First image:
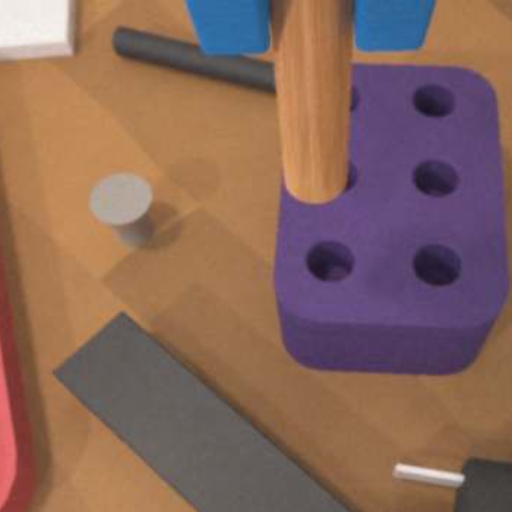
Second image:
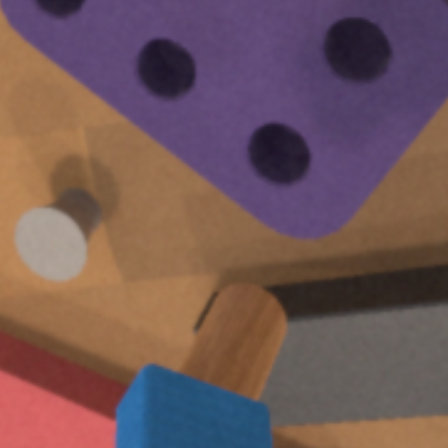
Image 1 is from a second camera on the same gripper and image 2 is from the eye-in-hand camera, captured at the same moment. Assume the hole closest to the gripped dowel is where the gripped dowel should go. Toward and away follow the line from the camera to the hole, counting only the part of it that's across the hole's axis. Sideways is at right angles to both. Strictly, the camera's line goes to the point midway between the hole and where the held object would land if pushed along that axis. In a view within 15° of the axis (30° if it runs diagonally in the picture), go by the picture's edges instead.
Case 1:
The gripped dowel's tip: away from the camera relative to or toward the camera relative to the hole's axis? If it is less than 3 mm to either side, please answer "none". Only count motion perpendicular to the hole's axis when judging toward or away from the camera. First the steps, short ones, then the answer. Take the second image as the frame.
The second image: leading end at [249, 317], hole at [278, 154]
The first image: leading end at [315, 177], hole at [331, 259]
Let g be the gap along the axis, d the offset away from the second image's camera, and s the offset to the right in the second image
s ≈ 8.1 mm
In the second image it looks 23.0 mm out along the axis: 0.5 g + 0.87 d - 0.03 s = 23.0
In the first image it looks 14.6 mm out along the axis: 0.54 g - 0.09 d - 0.83 s = 14.6
Solving: g = 40.1 mm, d = 3.7 mm
Answer: Away
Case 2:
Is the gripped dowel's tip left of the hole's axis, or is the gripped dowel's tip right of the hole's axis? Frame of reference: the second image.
Right
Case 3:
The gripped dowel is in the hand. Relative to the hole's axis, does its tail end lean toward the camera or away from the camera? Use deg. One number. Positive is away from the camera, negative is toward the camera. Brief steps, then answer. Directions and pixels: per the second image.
If it were straight, the gripped dowel would be seen about 37° from end-on
It's seen about 37° from end-on
Its tail end leans 37 - 37 = 0°
Answer: 0
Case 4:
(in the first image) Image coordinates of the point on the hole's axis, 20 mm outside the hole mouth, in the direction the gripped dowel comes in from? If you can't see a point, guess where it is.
[331, 208]
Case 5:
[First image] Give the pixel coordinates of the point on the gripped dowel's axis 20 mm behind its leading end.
[313, 91]
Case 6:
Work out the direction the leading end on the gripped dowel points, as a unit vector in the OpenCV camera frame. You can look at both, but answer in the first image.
[0.01, 0.36, 0.93]
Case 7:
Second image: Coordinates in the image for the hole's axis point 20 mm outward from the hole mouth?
[248, 206]
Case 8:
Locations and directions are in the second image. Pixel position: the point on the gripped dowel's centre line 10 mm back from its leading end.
[230, 358]
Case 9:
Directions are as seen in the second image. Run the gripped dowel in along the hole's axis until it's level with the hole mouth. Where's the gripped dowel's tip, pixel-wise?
[308, 193]
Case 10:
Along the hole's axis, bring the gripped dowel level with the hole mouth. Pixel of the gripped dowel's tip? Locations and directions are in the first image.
[318, 289]
